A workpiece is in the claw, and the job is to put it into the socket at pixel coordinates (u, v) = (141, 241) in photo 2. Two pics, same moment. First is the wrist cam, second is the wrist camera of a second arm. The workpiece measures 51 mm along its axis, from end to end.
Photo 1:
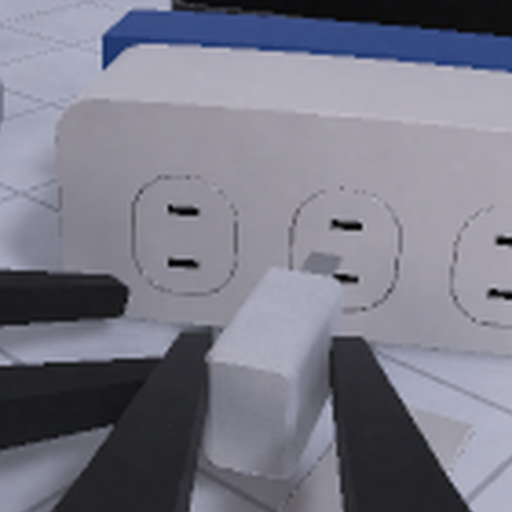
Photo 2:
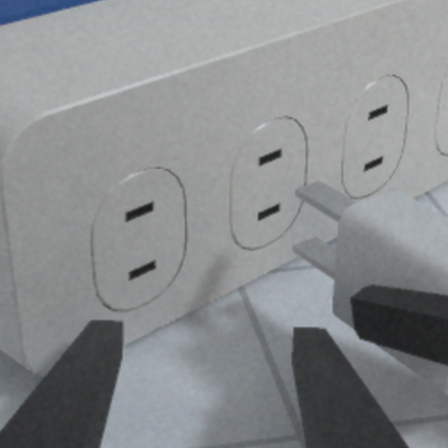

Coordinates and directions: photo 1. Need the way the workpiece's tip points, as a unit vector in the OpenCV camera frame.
[0.26, -0.49, 0.83]
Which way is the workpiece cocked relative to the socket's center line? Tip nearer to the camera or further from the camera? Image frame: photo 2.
further
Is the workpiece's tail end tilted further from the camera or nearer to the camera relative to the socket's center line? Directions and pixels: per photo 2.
nearer
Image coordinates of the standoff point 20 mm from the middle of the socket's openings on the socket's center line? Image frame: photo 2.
(213, 282)
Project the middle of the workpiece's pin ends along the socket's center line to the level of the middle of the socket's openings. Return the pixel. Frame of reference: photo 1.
(331, 256)
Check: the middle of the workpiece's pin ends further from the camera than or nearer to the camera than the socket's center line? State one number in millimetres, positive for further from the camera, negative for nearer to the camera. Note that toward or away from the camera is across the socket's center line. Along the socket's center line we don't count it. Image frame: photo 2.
25.9
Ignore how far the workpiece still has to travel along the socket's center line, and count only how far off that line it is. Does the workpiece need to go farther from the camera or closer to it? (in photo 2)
Closer to the camera, by 25.9 mm.
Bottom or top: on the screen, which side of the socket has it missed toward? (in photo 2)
top
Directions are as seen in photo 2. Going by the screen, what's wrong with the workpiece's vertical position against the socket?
It's high
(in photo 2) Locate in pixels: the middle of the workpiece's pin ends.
(304, 215)
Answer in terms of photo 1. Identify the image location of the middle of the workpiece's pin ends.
(325, 284)
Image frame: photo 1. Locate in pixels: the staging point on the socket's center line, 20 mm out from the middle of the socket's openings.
(162, 280)
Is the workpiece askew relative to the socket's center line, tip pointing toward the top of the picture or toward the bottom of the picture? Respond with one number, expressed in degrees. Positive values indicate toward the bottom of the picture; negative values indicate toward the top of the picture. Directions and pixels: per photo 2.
-5
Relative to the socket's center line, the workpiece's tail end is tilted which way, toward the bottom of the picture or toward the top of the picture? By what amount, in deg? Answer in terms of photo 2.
down, 5°
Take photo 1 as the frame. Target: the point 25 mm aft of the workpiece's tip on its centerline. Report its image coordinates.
(290, 344)
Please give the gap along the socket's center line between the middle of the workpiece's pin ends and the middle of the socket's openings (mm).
12.7 mm
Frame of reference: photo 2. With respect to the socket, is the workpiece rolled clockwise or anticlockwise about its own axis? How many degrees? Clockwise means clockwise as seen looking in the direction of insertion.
0°
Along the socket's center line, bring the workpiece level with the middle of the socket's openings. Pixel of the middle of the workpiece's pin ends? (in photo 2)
(260, 194)
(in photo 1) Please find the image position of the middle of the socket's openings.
(183, 237)
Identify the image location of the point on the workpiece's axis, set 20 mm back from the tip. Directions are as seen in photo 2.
(370, 257)
